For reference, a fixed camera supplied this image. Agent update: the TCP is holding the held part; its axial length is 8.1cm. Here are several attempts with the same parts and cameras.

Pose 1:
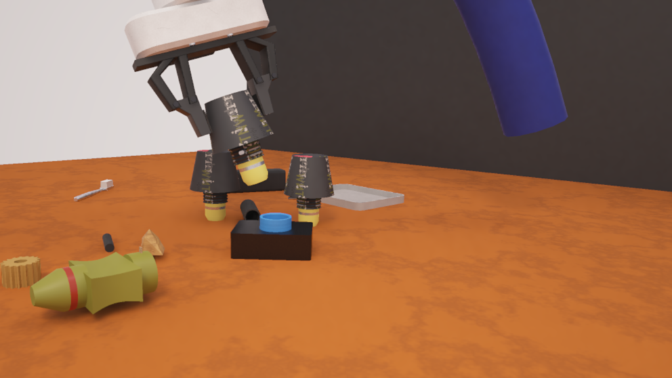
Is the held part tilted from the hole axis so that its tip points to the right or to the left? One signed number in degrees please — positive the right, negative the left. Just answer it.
20.4
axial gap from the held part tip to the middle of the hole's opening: 30.6 mm

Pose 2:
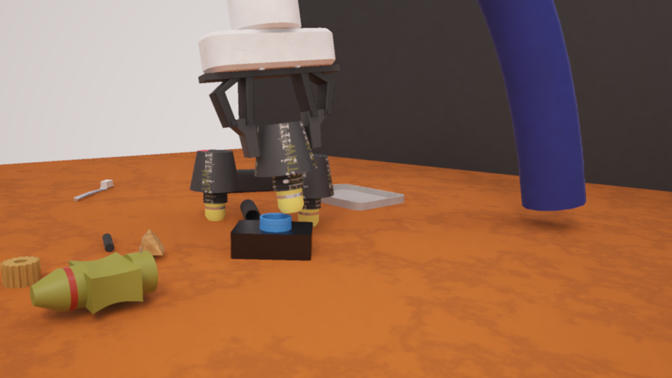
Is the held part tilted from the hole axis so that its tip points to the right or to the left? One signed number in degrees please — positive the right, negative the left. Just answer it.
8.8
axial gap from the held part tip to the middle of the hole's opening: 4.3 mm

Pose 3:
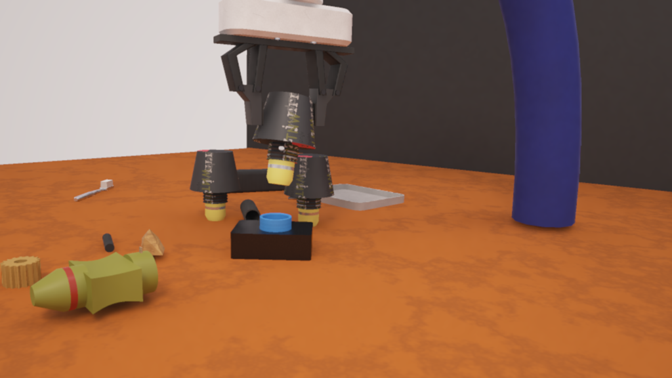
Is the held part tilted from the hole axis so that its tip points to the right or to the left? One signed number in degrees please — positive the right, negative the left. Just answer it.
-6.7
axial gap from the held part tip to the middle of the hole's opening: 29.3 mm

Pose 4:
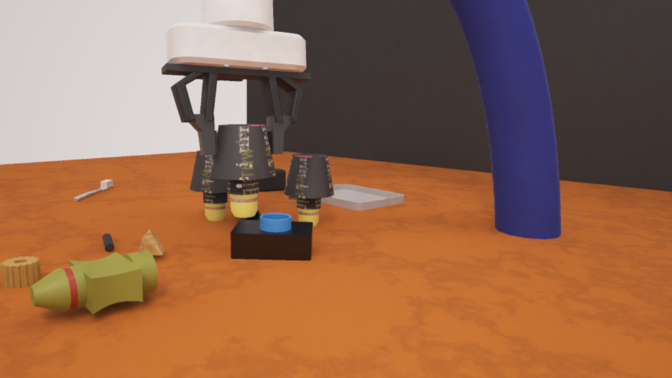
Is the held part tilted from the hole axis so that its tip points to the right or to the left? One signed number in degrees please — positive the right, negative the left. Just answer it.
1.6
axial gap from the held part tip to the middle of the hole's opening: 1.6 mm

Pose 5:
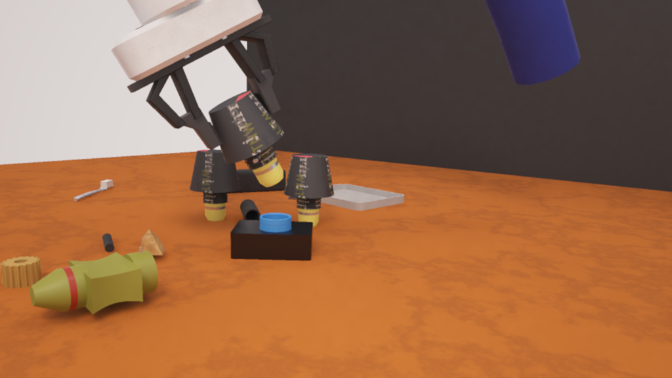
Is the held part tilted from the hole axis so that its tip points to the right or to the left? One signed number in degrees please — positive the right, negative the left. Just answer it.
28.1
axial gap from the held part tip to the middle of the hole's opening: 32.4 mm

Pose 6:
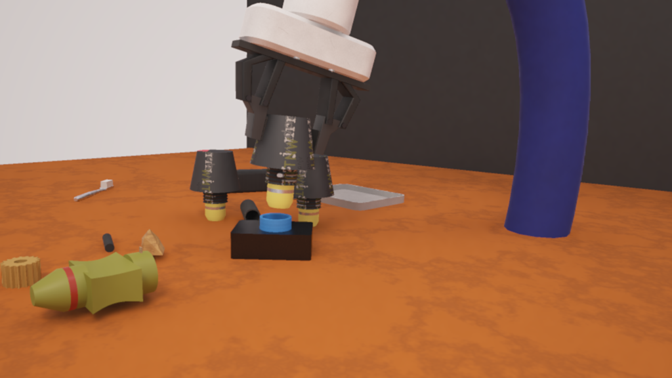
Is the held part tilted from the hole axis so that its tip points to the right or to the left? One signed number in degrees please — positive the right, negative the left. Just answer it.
-4.1
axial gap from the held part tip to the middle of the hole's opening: 10.8 mm

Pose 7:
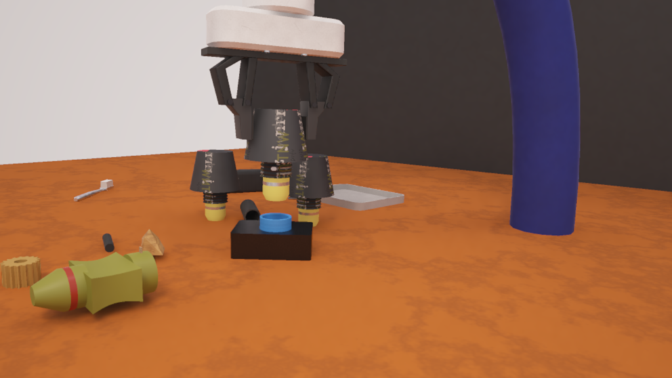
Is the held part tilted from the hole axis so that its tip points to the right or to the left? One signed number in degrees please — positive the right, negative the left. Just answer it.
0.0
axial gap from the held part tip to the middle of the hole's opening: 16.0 mm

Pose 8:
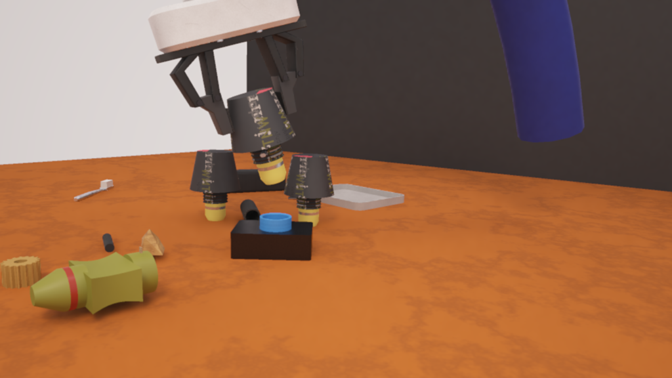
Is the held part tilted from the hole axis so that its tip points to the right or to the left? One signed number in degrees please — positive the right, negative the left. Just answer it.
16.2
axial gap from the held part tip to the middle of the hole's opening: 32.7 mm
